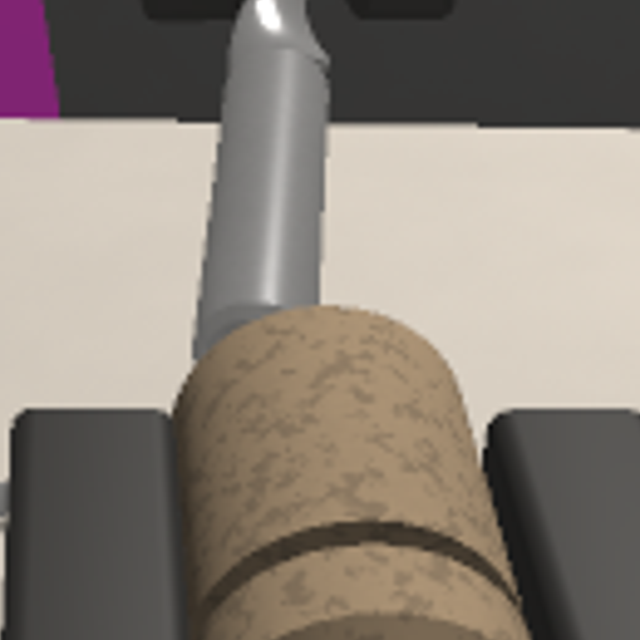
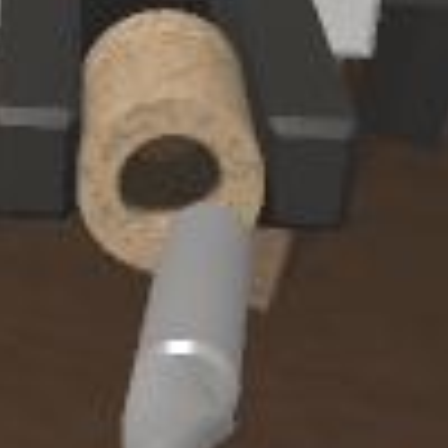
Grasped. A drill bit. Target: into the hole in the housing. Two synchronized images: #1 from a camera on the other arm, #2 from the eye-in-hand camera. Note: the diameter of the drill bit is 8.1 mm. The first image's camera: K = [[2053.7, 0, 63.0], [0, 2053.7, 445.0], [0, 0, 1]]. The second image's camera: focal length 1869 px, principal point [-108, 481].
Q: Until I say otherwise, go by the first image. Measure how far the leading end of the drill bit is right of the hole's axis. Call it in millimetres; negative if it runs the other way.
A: -3.2

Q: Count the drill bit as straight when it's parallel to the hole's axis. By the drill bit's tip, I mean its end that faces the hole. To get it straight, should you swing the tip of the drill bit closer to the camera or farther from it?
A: closer

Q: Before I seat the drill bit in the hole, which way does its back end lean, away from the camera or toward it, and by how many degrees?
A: Toward the camera, by 3 degrees.

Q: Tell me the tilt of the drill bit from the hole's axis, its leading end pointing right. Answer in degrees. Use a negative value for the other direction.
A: -7
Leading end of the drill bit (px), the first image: [253, 360]
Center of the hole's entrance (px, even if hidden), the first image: [316, 432]
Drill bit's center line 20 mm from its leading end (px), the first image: [267, 195]
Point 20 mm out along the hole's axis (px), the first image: [288, 267]
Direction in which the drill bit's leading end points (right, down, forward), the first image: [-0.12, 0.63, -0.77]
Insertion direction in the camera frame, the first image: [-0.01, 0.57, -0.82]
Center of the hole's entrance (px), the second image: [170, 187]
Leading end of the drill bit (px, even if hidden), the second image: [207, 241]
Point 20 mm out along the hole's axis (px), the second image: [180, 273]
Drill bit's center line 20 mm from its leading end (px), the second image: [195, 319]
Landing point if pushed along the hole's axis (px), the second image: [201, 199]
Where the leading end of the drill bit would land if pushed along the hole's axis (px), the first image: [265, 448]
